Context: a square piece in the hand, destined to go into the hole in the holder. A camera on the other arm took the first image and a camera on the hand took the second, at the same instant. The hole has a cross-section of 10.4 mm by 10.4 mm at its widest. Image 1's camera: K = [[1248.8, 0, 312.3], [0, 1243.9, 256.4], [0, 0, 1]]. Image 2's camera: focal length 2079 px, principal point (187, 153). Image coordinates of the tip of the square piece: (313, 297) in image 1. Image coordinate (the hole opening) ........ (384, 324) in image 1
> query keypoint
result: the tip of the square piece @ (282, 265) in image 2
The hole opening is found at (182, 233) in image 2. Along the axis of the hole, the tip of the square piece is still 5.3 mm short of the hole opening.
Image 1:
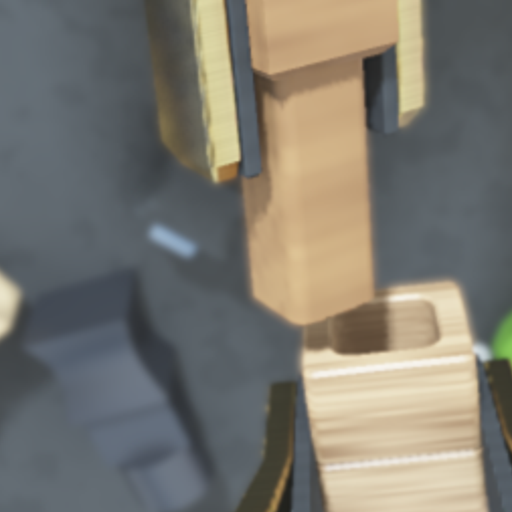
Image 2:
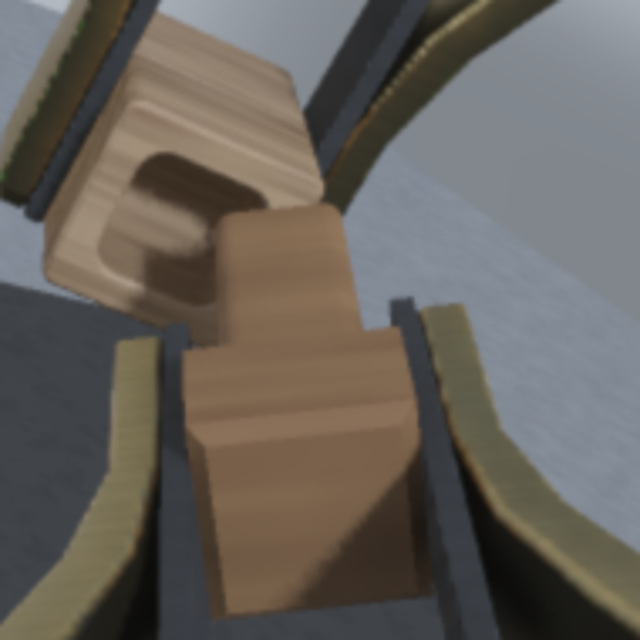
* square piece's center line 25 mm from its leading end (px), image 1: (293, 39)
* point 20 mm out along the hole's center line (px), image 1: (362, 133)
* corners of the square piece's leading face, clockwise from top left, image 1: (247, 295), (326, 266), (381, 299), (299, 330)
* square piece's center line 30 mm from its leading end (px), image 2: (307, 476)
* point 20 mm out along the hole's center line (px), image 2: (198, 362)
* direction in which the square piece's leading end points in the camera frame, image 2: [0.00, -0.36, 0.93]
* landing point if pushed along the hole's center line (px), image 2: (276, 234)
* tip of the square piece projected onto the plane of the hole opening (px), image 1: (320, 345)
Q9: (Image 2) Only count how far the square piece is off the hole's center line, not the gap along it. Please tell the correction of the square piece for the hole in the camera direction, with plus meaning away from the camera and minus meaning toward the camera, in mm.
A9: -1.4 mm
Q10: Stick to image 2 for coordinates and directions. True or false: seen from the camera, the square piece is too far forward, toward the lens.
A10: False
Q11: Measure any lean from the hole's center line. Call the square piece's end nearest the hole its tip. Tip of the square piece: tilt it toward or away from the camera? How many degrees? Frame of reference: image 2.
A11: Toward, 2°
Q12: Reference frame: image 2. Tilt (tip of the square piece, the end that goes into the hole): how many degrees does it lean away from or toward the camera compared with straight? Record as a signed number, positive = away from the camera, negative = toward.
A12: 2°
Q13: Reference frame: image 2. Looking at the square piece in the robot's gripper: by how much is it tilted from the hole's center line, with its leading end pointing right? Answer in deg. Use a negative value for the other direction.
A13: 2
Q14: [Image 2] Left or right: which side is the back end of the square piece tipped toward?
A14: Left
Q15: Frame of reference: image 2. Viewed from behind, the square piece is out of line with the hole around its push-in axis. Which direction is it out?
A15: Counterclockwise
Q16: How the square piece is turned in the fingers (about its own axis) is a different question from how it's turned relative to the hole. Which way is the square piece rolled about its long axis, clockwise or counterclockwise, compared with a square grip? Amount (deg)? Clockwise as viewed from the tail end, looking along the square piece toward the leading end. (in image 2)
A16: 0°
